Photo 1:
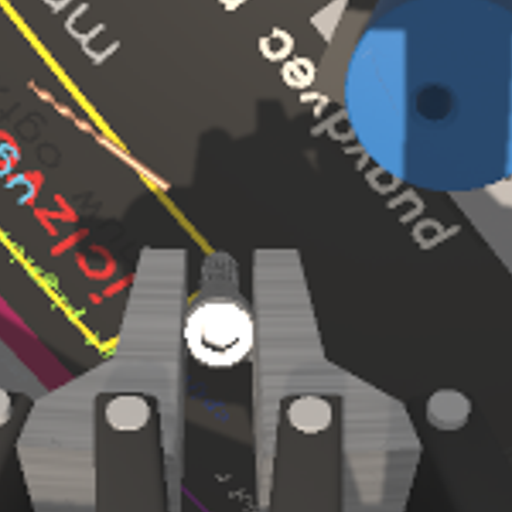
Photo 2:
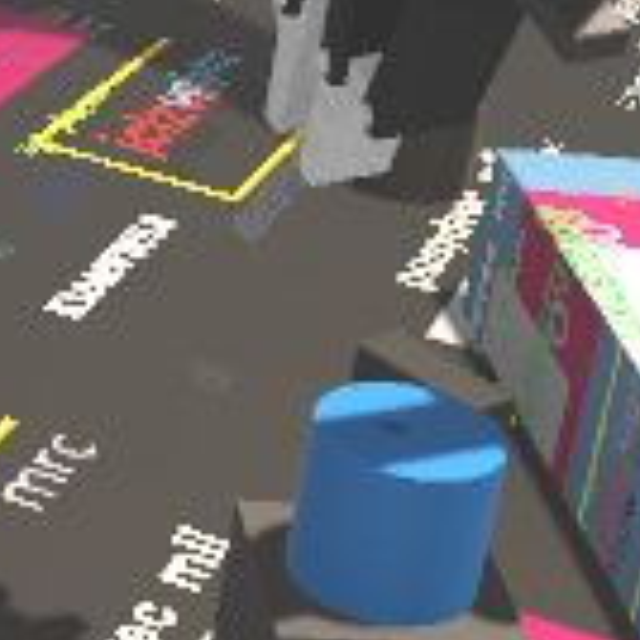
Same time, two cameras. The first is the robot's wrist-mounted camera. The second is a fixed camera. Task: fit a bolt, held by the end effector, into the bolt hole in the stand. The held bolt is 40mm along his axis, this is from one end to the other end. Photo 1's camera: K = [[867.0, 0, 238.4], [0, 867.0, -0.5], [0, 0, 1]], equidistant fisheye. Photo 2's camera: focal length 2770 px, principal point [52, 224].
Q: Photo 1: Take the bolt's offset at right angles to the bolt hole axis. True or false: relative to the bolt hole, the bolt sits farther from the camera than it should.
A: True

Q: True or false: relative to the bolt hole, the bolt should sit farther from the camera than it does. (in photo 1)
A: False

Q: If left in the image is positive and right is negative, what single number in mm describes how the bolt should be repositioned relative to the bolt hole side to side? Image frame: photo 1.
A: -24 mm

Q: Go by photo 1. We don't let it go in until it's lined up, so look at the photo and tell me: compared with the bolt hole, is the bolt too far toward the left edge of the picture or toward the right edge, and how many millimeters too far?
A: Toward the left edge, 24 mm

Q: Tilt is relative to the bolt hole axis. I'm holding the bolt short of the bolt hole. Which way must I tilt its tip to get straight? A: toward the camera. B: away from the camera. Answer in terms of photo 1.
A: A

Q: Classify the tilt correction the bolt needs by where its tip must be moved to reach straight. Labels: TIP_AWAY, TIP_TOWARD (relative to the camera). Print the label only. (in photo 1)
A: TIP_TOWARD

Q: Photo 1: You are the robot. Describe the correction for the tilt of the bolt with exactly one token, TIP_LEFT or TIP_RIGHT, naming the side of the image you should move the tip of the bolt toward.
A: TIP_RIGHT

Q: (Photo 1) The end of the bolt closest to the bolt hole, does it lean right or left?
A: It leans left.

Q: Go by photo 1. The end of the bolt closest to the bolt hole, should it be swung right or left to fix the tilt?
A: It should be swung right.
